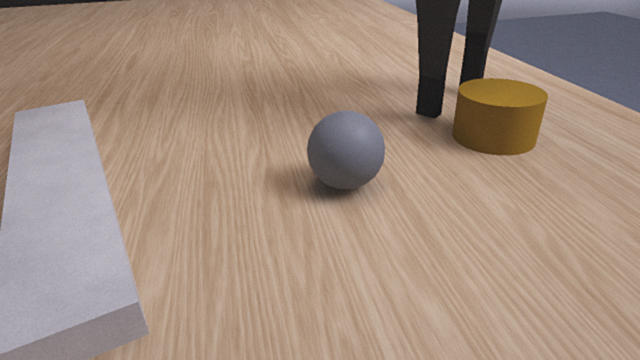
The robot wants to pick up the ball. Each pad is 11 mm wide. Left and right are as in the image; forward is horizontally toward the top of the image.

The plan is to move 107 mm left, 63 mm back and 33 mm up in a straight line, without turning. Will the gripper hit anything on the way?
No.
